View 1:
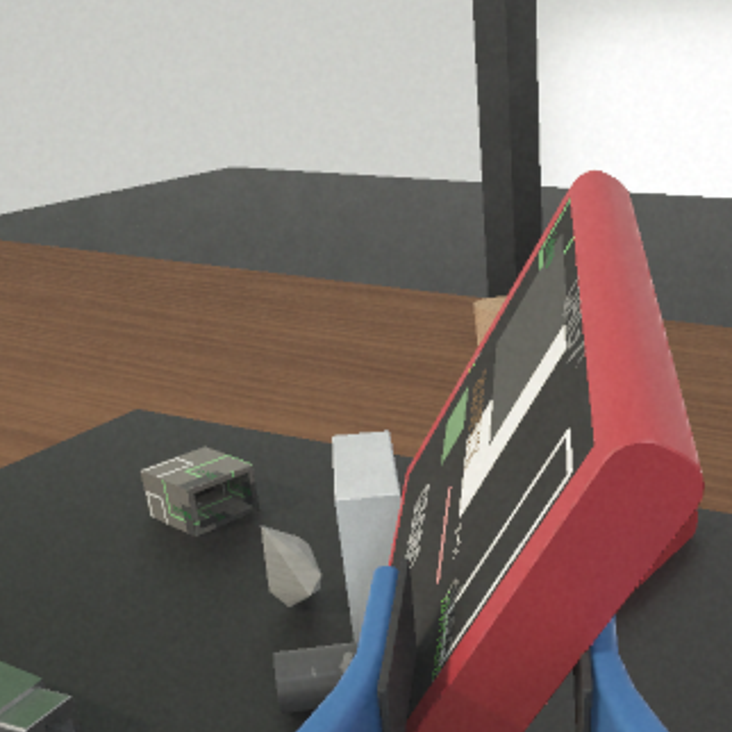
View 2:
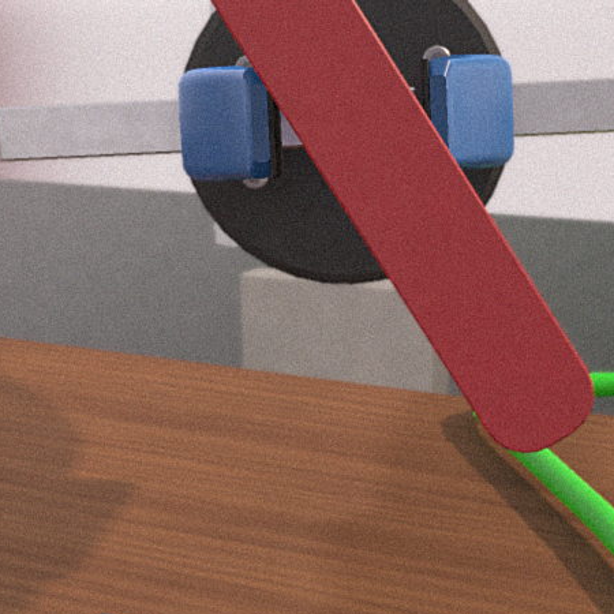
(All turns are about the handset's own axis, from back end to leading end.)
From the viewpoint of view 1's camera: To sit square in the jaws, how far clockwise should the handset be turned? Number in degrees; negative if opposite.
-30
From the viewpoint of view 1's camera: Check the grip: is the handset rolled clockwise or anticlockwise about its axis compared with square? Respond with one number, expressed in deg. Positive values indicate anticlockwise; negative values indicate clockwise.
-30
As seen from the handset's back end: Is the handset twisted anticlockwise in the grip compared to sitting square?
No
